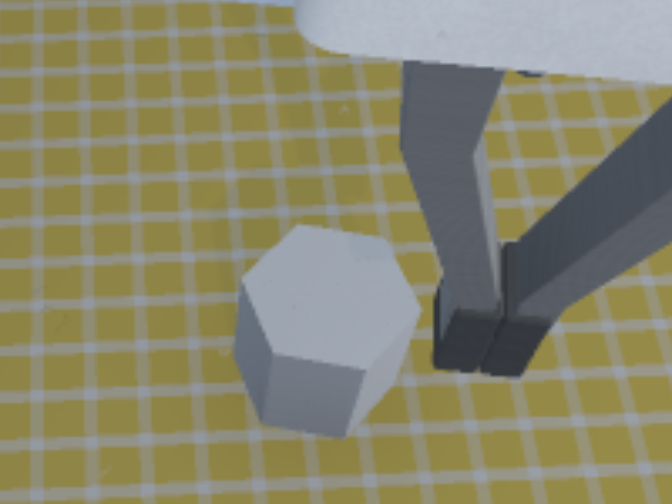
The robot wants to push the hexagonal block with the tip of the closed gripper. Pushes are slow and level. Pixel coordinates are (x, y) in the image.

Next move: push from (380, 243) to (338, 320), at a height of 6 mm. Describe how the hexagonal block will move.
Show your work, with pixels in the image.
In the image, it goes mostly down.
The center of mass is at (321, 334). Projected to the push's height, it's at (315, 359).
The push's line passes through the center of mass.
Pushing down, through the center of mass, slides it with almost no turn.
Answer: It slides along with almost no turn.
